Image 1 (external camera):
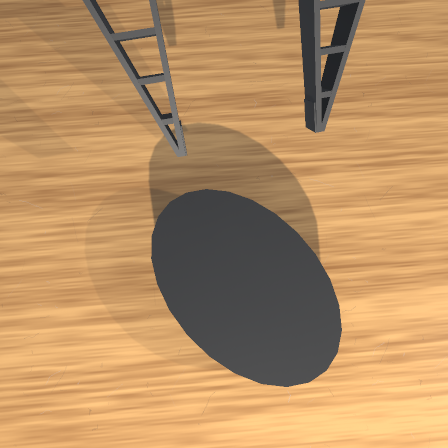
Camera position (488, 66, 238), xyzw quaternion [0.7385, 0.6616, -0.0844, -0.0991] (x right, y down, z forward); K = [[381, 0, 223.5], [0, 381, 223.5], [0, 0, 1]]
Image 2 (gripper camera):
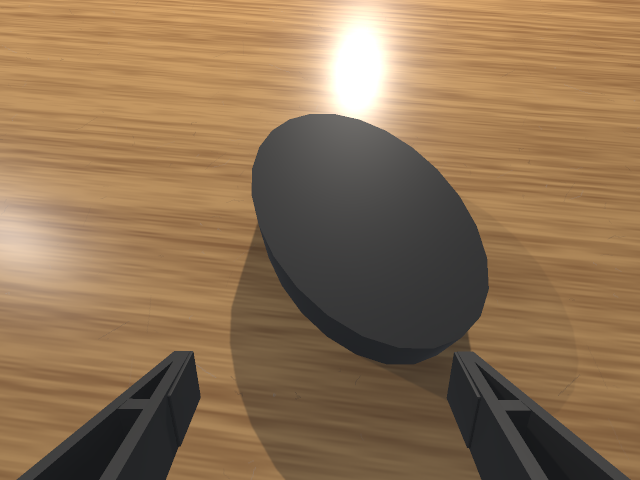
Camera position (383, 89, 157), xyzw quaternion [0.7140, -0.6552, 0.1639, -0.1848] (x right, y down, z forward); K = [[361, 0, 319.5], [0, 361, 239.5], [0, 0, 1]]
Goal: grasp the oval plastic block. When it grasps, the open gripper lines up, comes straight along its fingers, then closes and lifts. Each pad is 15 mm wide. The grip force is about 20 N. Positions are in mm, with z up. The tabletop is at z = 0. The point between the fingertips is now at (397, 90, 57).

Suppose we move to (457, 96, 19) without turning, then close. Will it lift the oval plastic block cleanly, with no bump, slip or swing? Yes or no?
No
